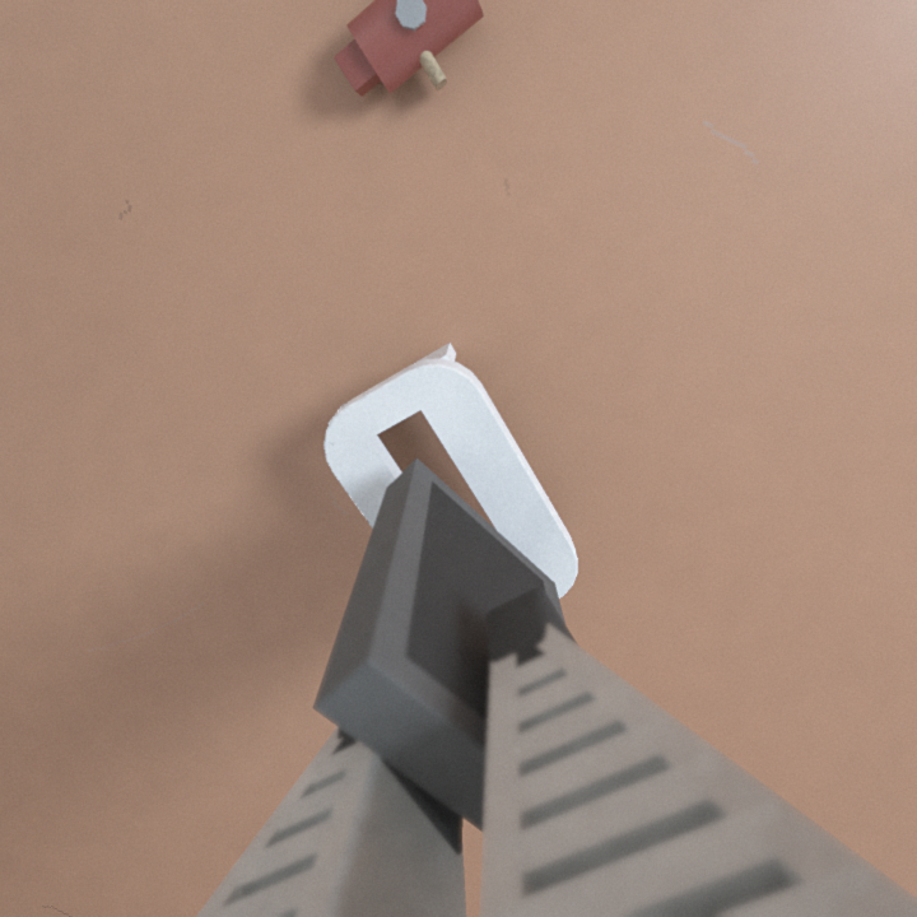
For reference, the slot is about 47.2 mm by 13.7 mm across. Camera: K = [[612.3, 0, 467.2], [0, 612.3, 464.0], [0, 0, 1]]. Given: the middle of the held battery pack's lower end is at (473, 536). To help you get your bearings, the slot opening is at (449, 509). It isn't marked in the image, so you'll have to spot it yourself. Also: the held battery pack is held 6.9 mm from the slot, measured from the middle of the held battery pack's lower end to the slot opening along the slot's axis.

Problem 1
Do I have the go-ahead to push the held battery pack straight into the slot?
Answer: No. Tilt the held battery pack's rear end 2.2° away from the viewer, pivoting on its tip. Roll it 15.4° clockwise, as seen from its rear end. Move the held battery pack 5.8 mm to the left and 2.8 mm toward the viewer. Then slide it straight in.

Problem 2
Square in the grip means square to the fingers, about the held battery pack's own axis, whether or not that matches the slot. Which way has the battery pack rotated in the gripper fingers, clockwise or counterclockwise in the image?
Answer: Counterclockwise

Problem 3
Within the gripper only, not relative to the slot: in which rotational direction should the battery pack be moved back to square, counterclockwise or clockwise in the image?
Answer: Clockwise

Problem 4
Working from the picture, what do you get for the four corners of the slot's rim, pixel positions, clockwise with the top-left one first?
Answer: (368, 439), (420, 409), (524, 573), (474, 596)

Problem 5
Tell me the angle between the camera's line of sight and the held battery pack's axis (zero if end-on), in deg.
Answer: 26.6°

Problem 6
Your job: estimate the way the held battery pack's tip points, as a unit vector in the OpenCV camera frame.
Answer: [0.00, -0.34, 0.94]

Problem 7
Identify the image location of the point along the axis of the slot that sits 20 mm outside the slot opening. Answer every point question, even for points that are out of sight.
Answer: (444, 553)

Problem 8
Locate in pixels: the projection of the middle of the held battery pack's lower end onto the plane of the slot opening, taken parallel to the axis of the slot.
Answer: (473, 521)

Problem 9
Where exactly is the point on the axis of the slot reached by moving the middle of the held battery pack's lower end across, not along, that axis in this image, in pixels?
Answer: (447, 522)

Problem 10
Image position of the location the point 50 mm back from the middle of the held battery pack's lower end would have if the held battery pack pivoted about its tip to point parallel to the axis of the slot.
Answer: (467, 701)
